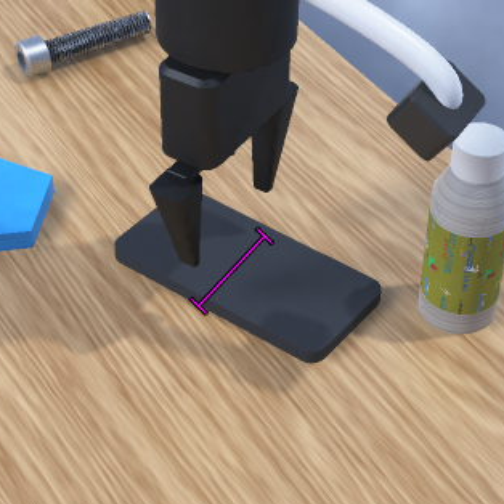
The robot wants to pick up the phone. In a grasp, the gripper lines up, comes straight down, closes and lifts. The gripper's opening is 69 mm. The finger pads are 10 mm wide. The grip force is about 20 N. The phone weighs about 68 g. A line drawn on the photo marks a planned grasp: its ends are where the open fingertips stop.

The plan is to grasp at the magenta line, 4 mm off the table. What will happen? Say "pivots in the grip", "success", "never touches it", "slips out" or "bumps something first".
bumps something first
